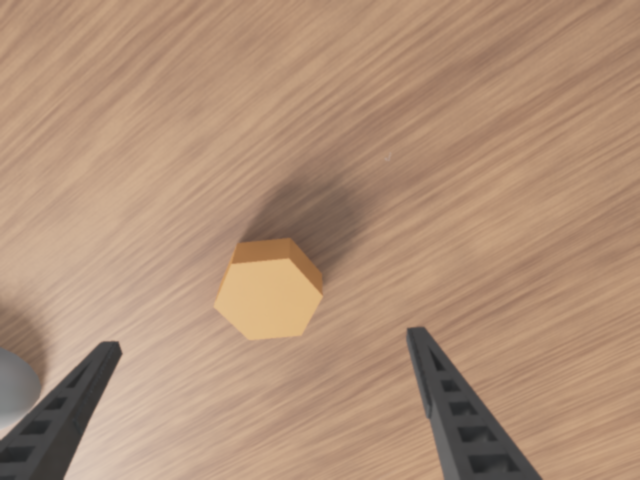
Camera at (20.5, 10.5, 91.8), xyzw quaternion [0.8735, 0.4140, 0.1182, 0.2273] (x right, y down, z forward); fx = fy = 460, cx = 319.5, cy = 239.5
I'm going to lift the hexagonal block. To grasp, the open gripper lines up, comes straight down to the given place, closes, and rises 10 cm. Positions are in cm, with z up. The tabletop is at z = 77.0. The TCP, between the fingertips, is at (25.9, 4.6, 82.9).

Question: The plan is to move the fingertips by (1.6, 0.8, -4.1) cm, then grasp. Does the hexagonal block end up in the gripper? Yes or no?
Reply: No

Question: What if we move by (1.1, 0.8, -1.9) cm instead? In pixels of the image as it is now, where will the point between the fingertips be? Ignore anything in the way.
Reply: (314, 303)

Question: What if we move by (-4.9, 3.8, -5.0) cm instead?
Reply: (261, 51)

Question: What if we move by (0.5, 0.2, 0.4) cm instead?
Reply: (281, 358)
